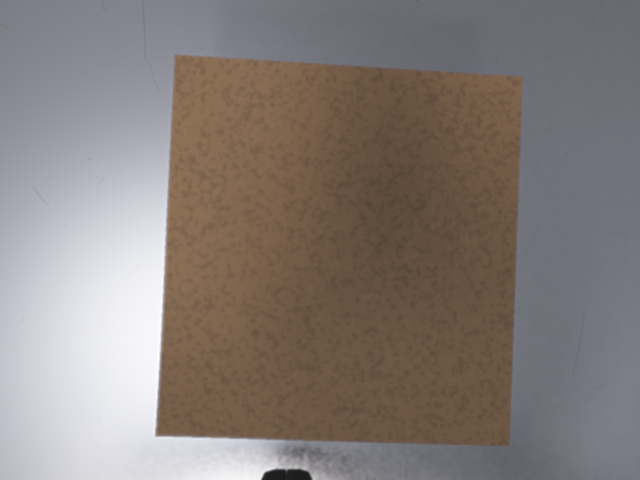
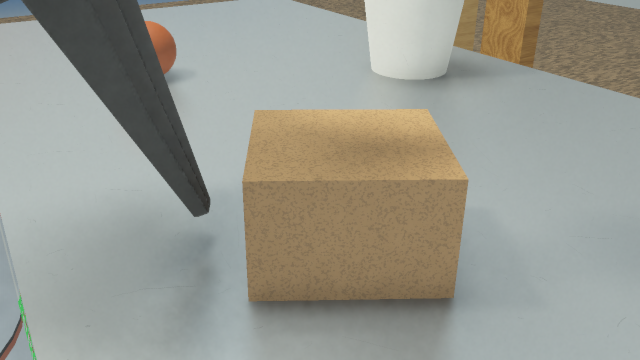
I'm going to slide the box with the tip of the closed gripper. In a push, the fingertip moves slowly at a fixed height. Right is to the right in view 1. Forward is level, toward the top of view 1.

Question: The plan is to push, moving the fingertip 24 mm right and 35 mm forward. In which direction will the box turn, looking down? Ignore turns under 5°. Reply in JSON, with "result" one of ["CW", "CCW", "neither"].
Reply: {"result": "CCW"}

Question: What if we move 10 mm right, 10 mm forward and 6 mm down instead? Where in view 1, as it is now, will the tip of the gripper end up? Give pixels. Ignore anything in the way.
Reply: (325, 430)
